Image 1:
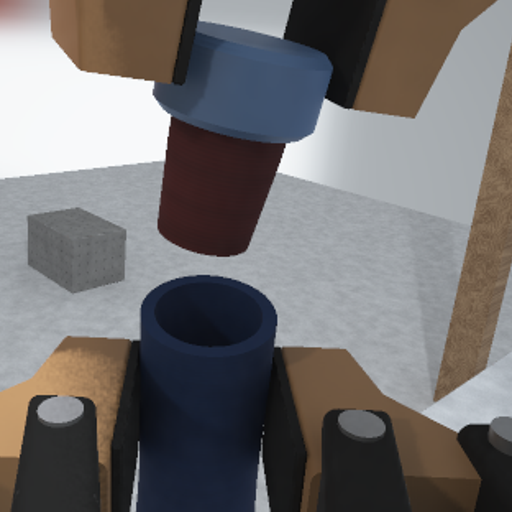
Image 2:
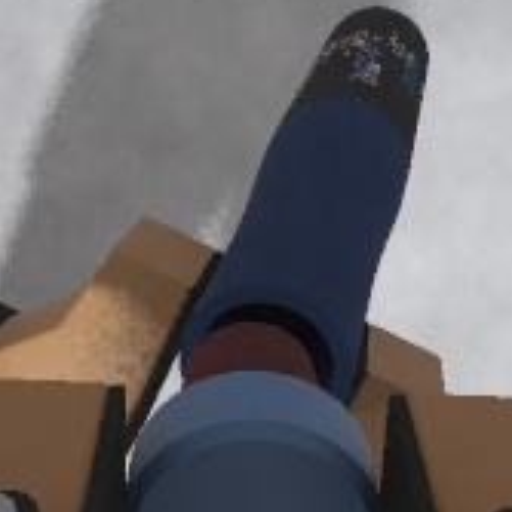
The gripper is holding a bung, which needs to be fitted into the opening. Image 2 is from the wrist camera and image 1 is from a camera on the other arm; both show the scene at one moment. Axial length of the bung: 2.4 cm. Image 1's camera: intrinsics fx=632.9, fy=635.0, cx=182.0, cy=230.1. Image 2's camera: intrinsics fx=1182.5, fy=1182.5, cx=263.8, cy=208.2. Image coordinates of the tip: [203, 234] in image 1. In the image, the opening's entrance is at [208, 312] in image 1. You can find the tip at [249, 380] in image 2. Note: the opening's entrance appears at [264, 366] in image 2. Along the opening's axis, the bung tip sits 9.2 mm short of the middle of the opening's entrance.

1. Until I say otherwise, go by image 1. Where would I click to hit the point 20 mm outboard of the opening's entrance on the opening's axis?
[218, 163]
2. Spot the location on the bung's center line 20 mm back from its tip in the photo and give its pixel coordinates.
[242, 71]
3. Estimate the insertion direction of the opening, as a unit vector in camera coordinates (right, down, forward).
[-0.04, 0.88, 0.48]
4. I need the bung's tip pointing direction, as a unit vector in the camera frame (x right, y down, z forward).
[-0.21, 0.90, 0.39]
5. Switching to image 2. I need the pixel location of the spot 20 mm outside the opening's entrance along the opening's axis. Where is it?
[222, 482]
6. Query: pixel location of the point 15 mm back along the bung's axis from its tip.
[251, 475]
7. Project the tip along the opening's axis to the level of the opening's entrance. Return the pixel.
[267, 334]
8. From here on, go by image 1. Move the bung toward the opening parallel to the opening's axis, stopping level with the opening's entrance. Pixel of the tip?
[199, 296]
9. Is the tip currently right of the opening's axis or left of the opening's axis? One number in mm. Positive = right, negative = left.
-1.3
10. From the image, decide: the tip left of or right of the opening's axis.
left
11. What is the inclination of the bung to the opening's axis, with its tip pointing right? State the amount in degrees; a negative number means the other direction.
-9.6
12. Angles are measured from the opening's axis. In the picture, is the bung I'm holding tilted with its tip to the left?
Yes
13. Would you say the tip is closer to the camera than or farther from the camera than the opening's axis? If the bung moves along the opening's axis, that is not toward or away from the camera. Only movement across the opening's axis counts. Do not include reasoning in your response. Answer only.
farther
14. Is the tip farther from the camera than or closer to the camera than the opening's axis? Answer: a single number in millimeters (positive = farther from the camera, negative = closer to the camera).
3.2
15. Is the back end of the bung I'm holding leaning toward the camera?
No.
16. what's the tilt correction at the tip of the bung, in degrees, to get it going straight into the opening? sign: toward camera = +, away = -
-5.4°
